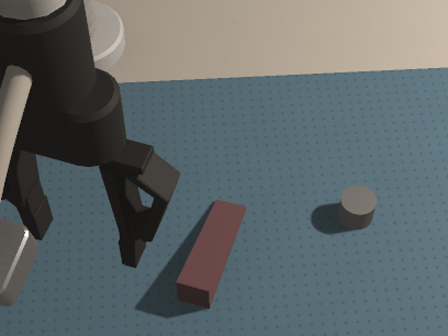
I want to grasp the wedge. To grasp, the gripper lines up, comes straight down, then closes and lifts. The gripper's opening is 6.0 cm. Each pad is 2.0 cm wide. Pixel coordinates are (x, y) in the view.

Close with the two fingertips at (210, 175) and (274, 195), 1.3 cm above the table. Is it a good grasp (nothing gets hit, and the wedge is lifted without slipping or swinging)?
No.
